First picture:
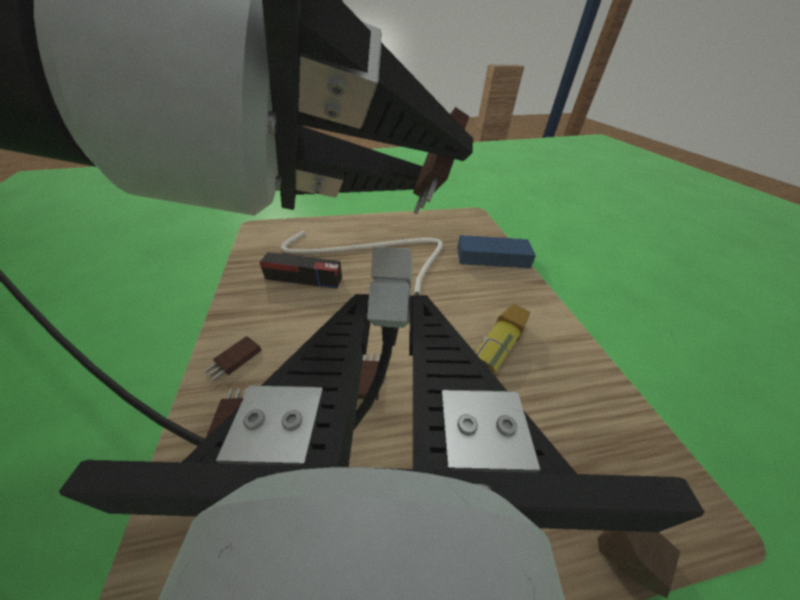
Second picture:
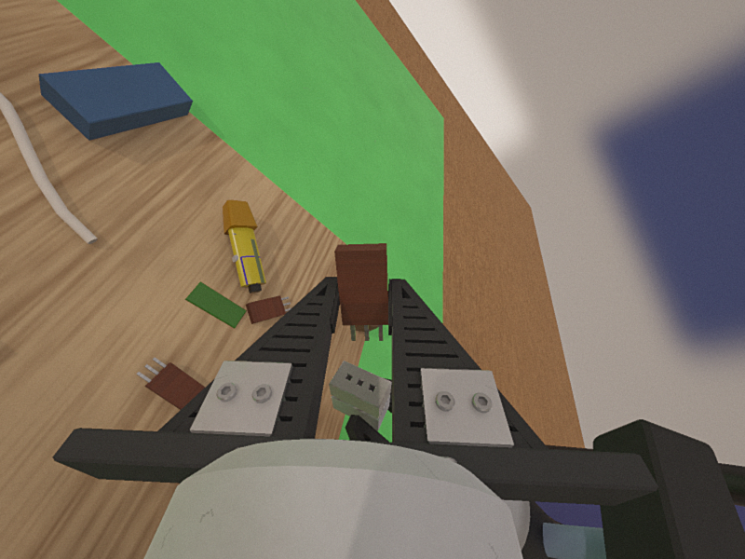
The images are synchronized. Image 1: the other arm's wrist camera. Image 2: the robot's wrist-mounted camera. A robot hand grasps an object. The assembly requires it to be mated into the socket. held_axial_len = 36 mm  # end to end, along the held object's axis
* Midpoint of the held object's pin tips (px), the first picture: [421, 206]
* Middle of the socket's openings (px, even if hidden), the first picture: [395, 255]
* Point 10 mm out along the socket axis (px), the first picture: [396, 227]
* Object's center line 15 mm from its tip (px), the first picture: [434, 171]
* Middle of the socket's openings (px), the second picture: [360, 382]
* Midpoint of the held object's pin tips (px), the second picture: [367, 339]
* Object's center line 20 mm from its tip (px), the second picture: [364, 291]
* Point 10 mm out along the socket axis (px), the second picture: [359, 369]
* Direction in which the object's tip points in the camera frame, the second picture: [0.05, 0.91, 0.41]
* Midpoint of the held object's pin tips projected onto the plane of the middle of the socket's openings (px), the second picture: [367, 365]
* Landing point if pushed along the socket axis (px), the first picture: [418, 257]

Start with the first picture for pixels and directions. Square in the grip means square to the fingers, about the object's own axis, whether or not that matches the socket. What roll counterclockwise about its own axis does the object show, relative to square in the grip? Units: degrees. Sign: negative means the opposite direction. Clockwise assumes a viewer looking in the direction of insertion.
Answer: 0

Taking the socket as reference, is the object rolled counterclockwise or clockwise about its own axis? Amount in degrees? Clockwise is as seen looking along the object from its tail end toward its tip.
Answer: 24° counterclockwise

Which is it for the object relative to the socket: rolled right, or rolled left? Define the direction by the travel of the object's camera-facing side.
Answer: Right

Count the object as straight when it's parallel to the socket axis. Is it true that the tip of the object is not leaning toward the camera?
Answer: No

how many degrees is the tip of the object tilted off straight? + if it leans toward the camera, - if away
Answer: +10°
